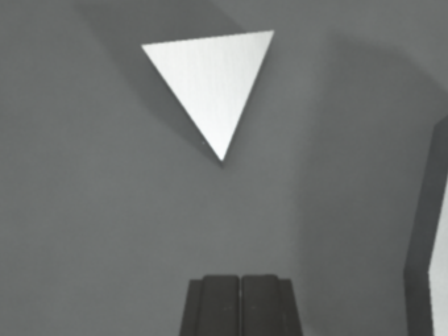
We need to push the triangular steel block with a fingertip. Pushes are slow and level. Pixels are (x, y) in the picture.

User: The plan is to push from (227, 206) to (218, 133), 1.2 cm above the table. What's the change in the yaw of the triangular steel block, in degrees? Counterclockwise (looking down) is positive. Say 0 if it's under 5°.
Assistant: 0
